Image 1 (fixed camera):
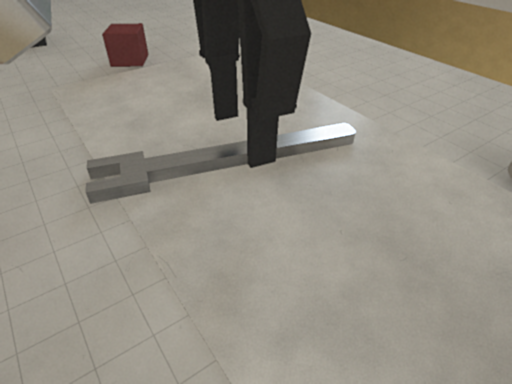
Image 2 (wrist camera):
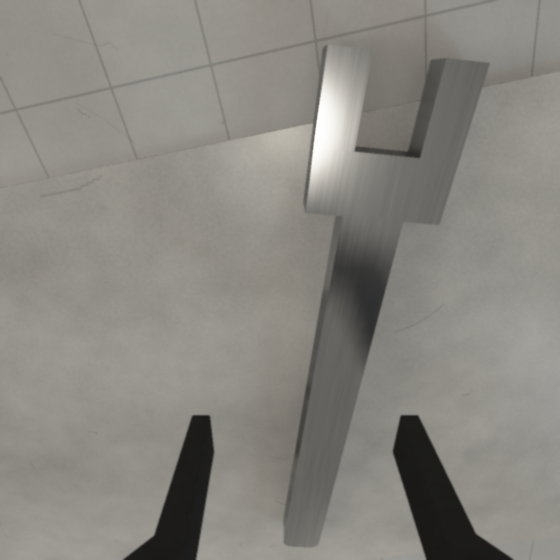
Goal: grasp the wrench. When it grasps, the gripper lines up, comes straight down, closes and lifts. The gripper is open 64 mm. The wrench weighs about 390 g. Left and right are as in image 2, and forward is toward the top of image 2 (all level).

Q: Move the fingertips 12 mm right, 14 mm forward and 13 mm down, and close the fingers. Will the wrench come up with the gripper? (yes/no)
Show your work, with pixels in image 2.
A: Open fingertips: (248, 377) and (426, 377)
Their height above the table: 15 mm
Way in: clear.
Between the pads: nothing. They close 4 mm short of it.
Answer: no

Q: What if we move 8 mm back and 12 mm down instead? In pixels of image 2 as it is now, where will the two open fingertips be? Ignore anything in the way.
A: (219, 421) and (385, 421)

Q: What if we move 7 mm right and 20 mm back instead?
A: (236, 472) and (407, 471)

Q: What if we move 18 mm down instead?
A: (219, 395) and (383, 395)

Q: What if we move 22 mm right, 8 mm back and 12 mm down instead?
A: (276, 422) and (442, 422)

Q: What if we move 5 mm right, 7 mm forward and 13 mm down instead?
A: (230, 393) and (403, 393)

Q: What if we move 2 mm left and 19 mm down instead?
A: (213, 394) and (377, 394)
